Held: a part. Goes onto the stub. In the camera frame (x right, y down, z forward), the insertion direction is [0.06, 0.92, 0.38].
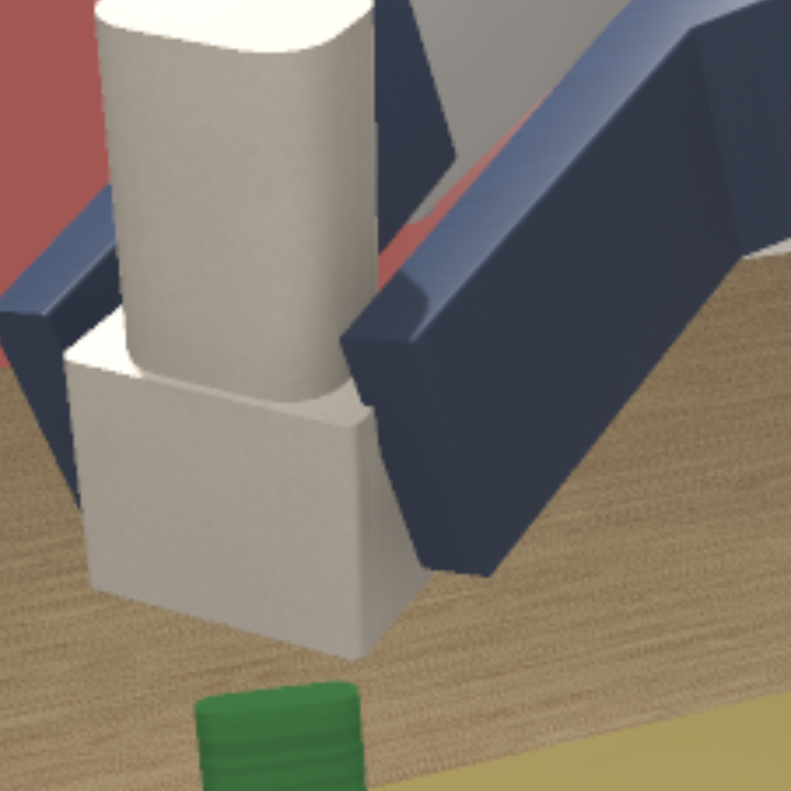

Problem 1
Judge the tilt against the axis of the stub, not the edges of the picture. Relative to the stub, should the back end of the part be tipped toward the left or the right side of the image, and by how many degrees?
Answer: Toward the left side, 2 degrees
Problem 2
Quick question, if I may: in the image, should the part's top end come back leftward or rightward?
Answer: It should come back 2° leftward.
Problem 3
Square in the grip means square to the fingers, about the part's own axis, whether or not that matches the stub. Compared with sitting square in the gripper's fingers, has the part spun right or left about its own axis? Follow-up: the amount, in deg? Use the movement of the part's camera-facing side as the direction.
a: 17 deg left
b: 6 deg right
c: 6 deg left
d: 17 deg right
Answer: b
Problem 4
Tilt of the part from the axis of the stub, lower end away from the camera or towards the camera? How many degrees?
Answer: Away, 17 deg
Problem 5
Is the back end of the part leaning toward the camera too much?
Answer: Yes
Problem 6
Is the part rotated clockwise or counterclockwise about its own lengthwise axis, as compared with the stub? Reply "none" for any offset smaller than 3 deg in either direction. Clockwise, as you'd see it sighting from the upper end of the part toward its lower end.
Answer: Clockwise
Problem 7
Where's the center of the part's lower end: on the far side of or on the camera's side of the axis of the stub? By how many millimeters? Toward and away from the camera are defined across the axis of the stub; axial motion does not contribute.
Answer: Camera's side, 0.3 mm
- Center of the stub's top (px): [276, 697]
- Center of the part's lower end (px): [267, 575]
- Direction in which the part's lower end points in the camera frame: [0.00, 0.77, 0.63]
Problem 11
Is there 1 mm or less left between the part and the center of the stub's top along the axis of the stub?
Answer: No
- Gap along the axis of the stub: 11.4 mm
